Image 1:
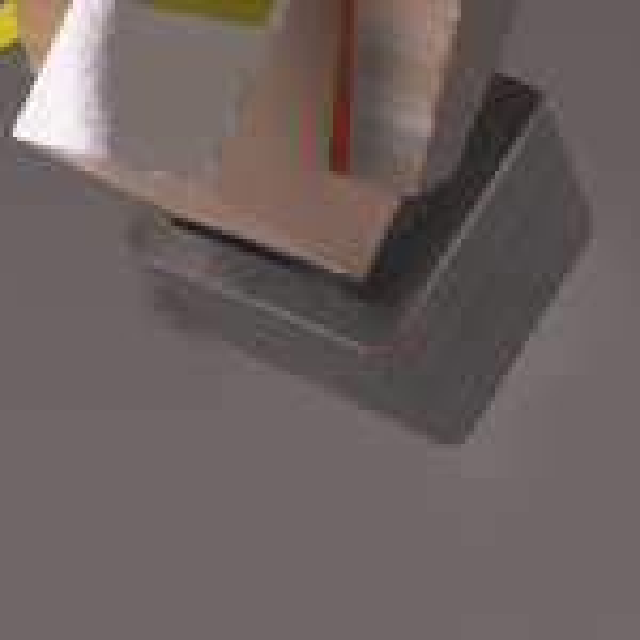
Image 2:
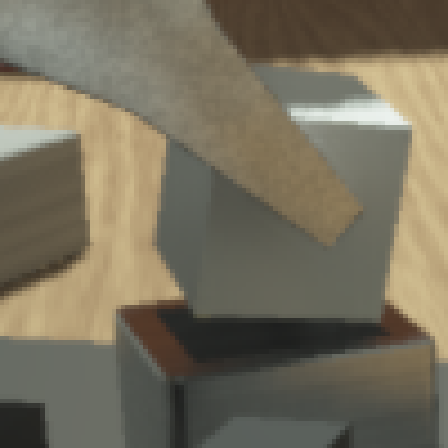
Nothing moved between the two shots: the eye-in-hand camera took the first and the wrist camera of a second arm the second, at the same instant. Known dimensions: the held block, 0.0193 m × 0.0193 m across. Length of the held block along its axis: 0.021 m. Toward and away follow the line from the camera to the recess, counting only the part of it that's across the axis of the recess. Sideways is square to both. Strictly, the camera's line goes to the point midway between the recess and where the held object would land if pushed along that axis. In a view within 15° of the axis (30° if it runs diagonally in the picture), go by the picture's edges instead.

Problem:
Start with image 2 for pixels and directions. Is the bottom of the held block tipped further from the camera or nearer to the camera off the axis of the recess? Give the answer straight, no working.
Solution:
Further

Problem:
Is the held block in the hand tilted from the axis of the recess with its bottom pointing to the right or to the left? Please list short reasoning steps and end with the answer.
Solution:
Bottom at (264, 284)
20 mm back along its center line: (292, 99)
If it were straight, that would be at (251, 94)
The difference has a component of 40.6 px to the right
At about 10.06 px/mm, that's 40.6 / 10.06 = 4.0 mm
Its back end leans asin(4.0 / 20) = 12° that way, so its bottom points to the left
=> Left

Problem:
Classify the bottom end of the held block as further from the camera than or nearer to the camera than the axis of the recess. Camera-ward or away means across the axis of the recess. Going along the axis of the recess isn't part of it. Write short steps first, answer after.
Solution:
Image 2: bottom at (264, 284), recess at (269, 322)
Image 1: bottom at (317, 144), recess at (325, 164)
Let g be the gap along the axis, d the offset away from image 2's camera, and s the offset to the right in image 2
s ≈ -0.2 mm
In image 2 it looks 4.0 mm out along the axis: 0.96 g + 0.29 d = 4.0
In image 1 it looks 1.7 mm out along the axis: 0.59 g - 0.78 d - 0.23 s = 1.7
Solving: g = 3.9 mm, d = 0.8 mm
=> Further

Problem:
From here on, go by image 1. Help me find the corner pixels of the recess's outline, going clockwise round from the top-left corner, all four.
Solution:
(284, 43), (489, 109), (368, 302), (169, 224)

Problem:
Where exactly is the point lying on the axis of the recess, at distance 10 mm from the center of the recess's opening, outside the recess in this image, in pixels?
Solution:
(280, 104)

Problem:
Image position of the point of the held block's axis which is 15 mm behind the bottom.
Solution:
(205, 71)

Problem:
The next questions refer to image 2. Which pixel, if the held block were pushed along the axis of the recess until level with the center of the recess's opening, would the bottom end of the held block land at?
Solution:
(267, 320)

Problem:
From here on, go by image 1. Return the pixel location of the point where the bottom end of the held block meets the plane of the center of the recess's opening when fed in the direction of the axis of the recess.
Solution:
(334, 167)

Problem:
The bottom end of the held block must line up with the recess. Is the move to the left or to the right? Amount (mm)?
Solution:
0.5 mm left
